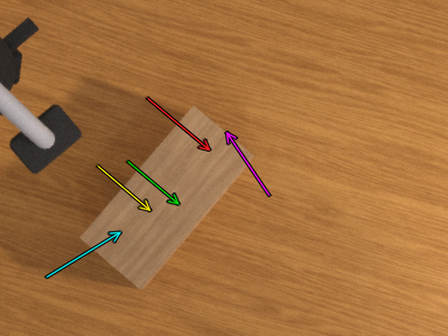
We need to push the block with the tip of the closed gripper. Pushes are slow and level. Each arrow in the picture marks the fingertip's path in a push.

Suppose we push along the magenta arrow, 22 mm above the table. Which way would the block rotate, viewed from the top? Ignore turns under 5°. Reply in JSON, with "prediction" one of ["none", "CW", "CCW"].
{"prediction": "CCW"}
